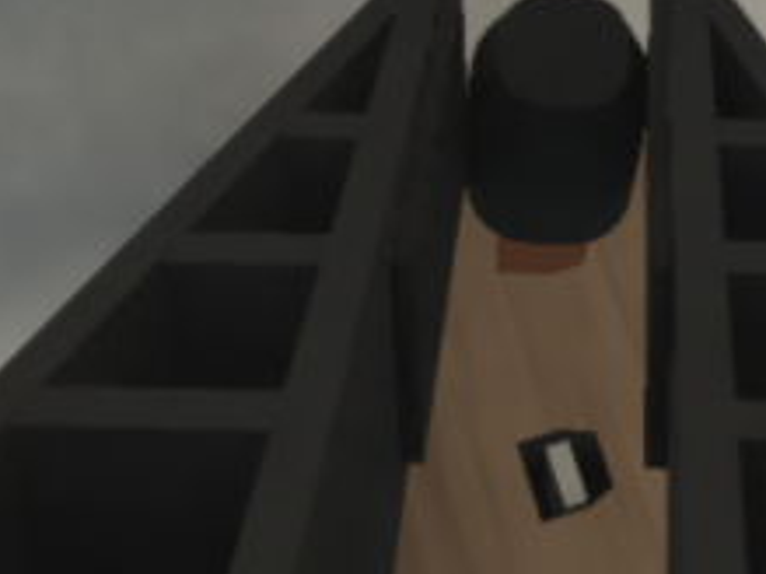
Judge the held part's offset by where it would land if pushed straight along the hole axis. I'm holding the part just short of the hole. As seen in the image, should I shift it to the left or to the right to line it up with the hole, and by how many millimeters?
To the right, 2.3 mm
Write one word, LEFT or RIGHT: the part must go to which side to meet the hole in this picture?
RIGHT
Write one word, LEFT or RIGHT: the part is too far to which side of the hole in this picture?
LEFT
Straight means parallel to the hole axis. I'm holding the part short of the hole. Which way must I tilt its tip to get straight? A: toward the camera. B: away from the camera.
A
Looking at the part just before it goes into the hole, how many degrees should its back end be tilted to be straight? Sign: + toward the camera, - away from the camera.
-6°
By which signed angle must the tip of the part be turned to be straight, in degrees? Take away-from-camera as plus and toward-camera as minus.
-6°
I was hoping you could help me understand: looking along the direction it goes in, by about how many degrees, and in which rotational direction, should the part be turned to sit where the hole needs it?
20° counterclockwise
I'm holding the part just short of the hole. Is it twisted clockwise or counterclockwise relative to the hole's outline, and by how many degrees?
Clockwise, 20 degrees.
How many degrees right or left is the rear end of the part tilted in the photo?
3° right.
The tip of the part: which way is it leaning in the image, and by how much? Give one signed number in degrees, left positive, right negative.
3°
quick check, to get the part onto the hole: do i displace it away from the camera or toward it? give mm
toward the camera, 4.1 mm
